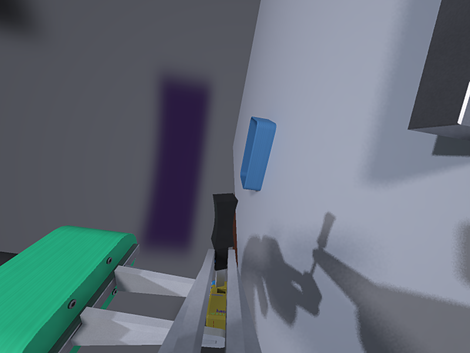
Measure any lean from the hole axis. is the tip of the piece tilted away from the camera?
no
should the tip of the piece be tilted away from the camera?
yes
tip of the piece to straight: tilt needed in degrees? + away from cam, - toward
+3°
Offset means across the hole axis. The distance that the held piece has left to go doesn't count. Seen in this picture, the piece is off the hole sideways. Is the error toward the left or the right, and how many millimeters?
Toward the left, 1 mm
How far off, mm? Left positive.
1 mm
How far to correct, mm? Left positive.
-1 mm
